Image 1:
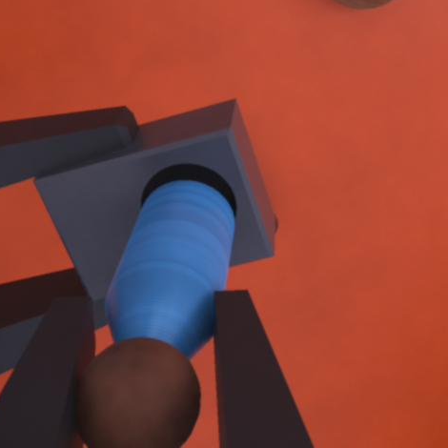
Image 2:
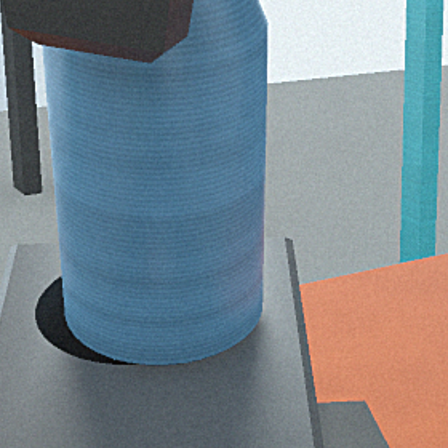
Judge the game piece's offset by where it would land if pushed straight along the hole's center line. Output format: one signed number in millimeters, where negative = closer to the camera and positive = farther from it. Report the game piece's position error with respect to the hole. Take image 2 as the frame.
-1

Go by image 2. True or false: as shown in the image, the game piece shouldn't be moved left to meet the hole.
False

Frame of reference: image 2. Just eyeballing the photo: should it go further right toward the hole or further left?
It should go further left.

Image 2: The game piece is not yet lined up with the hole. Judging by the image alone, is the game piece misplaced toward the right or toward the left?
Toward the right
